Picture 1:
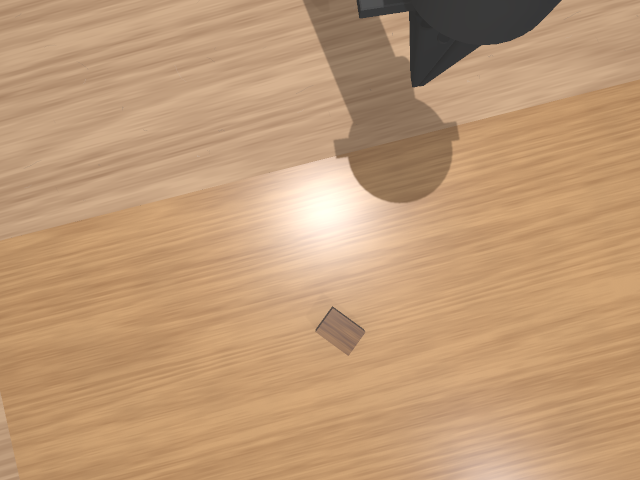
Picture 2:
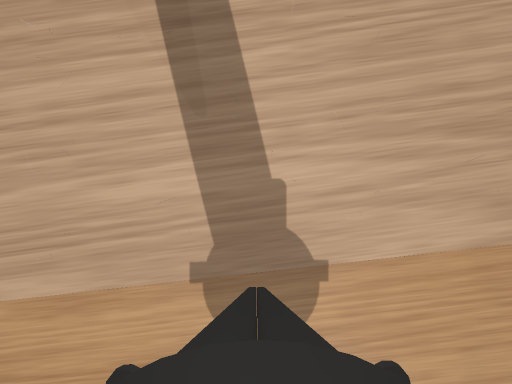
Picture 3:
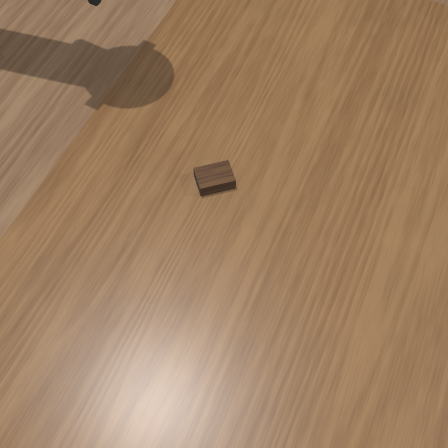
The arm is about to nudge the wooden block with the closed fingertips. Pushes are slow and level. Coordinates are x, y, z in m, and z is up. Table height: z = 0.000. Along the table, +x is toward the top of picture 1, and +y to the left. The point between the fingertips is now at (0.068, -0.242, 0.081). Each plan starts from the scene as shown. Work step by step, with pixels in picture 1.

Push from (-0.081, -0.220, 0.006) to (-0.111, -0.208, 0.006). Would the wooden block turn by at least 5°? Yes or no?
Center of mass: (340, 330)
Path: (367, 300) to (352, 337)
Looking along the push, its line passes 0.012 m left of the center of mass.
Pushing on the left turns it clockwise.
Answer: Yes

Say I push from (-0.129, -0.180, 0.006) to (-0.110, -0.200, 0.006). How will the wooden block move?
Center of mass: (340, 330)
Path: (318, 359) to (343, 335)
Looking along the push, its line passes 0.005 m right of the center of mass.
Pushing on the right turns it counterclockwise.
Answer: It slides, and turns counterclockwise by about 30° (seen from above).

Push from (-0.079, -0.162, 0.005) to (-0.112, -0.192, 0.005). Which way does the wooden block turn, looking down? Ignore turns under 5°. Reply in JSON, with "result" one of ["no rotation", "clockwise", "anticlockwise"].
Center of mass: (340, 330)
Path: (297, 298) to (333, 338)
Looking along the push, its line passes 0.008 m right of the center of mass.
Pushing on the right turns it counterclockwise.
Answer: {"result": "anticlockwise"}
